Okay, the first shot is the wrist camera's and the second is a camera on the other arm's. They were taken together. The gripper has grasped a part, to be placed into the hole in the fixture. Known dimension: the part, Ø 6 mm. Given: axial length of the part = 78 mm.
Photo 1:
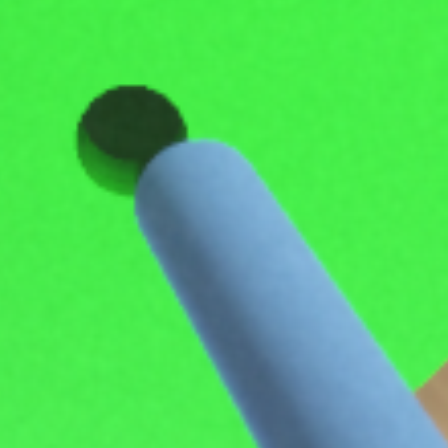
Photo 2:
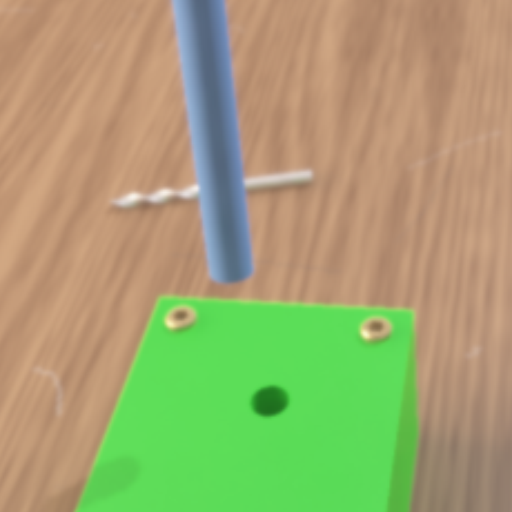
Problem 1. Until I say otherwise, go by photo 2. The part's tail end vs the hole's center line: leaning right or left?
right

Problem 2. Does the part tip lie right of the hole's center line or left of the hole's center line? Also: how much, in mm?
1.4 mm left

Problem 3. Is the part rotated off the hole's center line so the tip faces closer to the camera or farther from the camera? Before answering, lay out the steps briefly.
If it were straight, the part would be seen about 47° from end-on
It's seen about 60° from end-on
Its tail end leans 60 - 47 = 13° farther from the camera, so its tip points closer to the camera
=> closer

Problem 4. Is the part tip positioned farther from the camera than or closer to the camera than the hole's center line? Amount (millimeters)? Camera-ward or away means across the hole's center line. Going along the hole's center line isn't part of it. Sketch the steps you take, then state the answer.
Tip at (231, 272), hole at (269, 401)
Gap along the axis ≈ 25.4 mm
Pushed straight in, it lands at (258, 389)
Its miss has a component of 14.0 px farther from the camera
Scale that way ≈ 4.95 px/mm
Offset = 14.0 / 4.95 = 2.8 mm
=> 2.8 mm farther
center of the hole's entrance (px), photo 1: (131, 140)
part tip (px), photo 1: (197, 201)
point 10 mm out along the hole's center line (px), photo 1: (131, 163)
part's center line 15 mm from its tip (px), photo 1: (263, 308)
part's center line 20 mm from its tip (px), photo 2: (215, 135)
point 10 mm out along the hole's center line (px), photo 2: (260, 358)
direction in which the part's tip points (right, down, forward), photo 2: [0.04, 0.84, 0.54]
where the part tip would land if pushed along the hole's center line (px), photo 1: (188, 139)

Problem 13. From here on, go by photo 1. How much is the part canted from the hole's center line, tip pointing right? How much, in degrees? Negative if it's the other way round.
-10
